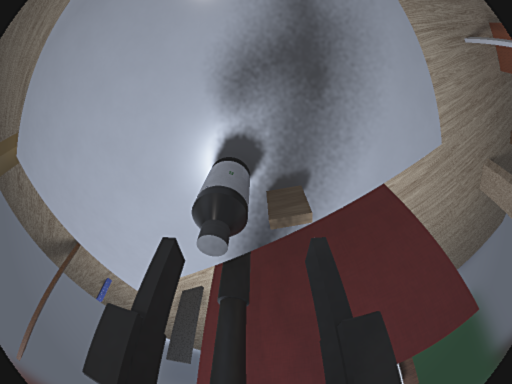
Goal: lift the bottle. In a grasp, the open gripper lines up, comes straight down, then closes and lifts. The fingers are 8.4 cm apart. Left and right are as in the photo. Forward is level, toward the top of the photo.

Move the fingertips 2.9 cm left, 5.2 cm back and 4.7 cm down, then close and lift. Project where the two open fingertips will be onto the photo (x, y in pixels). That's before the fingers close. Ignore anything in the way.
(181, 246) and (260, 248)

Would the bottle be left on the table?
Yes

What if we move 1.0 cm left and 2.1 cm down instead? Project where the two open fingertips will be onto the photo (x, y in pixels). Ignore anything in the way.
(177, 227) and (288, 228)

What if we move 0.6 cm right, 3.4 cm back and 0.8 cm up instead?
(197, 285) and (307, 285)

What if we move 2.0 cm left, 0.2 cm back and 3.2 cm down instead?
(171, 220) and (273, 221)

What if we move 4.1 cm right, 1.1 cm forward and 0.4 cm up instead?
(238, 245) and (368, 237)

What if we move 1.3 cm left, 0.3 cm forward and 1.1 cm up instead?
(158, 256) and (291, 260)

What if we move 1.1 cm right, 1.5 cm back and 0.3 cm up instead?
(199, 266) and (318, 265)

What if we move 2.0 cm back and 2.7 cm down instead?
(196, 240) and (296, 240)

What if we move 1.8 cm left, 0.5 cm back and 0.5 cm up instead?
(158, 256) and (281, 261)
